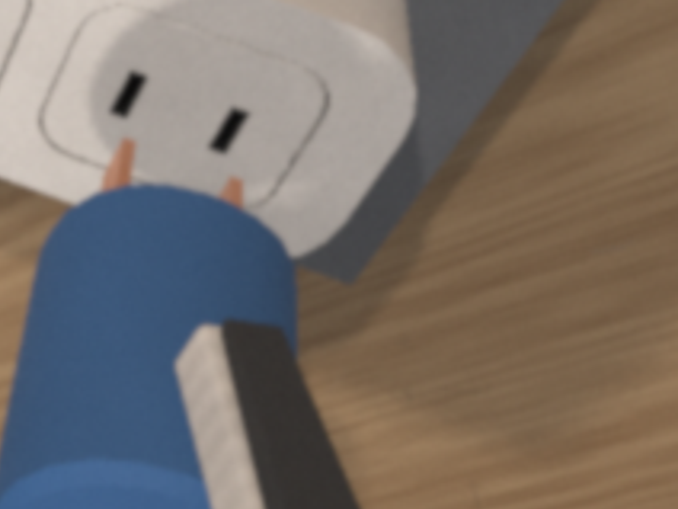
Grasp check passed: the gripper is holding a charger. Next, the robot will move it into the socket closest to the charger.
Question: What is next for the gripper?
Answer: It's lined up and straight, so slide it straight in.
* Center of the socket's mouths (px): (178, 112)
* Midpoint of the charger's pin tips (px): (172, 175)
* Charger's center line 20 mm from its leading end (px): (160, 297)
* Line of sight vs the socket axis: 37 degrees
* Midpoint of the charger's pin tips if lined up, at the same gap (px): (171, 177)
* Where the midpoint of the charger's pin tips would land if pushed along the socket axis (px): (179, 111)
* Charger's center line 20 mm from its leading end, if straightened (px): (160, 297)
